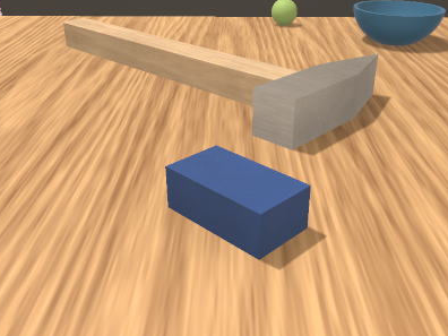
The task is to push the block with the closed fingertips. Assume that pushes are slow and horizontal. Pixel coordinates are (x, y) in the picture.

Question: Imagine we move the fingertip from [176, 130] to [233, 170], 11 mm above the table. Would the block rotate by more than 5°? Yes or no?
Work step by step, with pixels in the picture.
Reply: In the picture, it goes mostly right.
The center of mass is at [235, 196].
The push's line passes above the center of mass.
Pushing right, above the center of mass, turns it clockwise.
Answer: Yes
